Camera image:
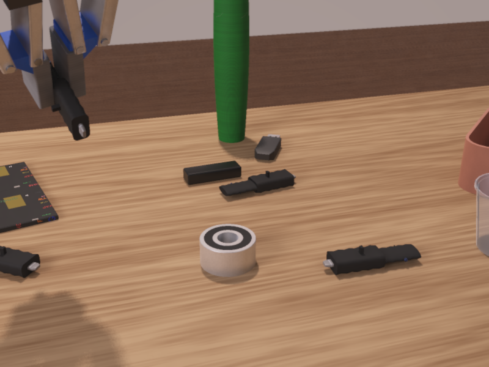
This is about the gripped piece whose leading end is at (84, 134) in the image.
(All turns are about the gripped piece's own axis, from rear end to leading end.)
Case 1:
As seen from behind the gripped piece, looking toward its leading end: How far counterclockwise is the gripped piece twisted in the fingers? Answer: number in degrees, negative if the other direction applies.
0
